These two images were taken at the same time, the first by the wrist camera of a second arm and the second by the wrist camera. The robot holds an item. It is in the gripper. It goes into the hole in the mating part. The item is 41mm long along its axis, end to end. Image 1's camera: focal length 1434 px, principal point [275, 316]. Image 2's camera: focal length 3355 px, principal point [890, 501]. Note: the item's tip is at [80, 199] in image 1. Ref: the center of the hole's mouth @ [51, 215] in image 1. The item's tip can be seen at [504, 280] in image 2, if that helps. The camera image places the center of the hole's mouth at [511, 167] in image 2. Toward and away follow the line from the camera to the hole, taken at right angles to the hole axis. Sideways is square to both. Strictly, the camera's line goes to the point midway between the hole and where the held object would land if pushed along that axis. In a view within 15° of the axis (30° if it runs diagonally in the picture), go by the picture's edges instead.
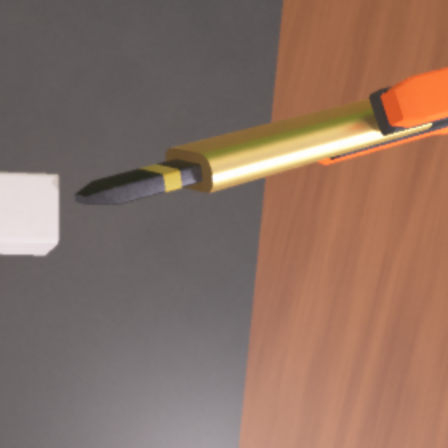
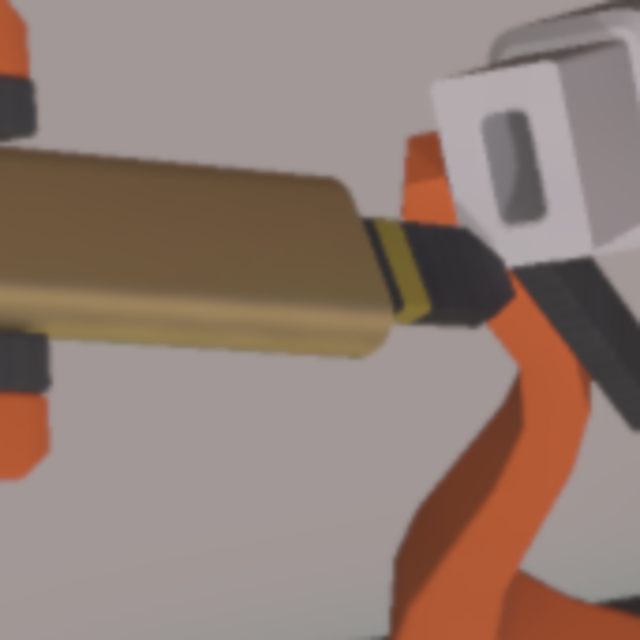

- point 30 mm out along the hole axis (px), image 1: [341, 225]
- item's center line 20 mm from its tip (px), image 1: [252, 153]
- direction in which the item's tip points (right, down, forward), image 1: [-0.81, 0.28, -0.52]
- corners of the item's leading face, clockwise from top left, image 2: [491, 264], [502, 256], [517, 296], [505, 303]
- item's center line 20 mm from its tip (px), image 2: [226, 258]
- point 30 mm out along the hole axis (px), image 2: [296, 256]
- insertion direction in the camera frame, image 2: [0.19, -0.22, 0.96]
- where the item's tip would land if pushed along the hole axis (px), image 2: [516, 273]
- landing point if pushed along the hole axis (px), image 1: [58, 198]
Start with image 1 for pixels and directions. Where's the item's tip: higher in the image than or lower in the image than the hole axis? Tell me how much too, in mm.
2 mm higher
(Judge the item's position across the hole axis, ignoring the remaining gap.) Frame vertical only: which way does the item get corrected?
Toward the bottom
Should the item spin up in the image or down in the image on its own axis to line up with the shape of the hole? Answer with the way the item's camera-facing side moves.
up
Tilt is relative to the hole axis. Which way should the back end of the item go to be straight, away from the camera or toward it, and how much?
Toward the camera, 17 degrees.
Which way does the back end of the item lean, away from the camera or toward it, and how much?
Away from the camera, 17 degrees.
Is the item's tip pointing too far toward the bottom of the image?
Yes
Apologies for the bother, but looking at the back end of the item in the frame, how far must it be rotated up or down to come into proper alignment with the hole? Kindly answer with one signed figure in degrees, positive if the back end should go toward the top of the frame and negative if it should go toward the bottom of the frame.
-16°
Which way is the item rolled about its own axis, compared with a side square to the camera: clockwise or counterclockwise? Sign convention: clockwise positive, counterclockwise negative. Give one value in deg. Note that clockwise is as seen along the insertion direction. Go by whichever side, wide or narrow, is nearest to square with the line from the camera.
-15
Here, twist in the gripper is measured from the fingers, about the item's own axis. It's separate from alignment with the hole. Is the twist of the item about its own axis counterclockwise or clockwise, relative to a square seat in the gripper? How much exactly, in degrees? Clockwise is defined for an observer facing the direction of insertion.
21° counterclockwise
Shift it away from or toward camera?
Away
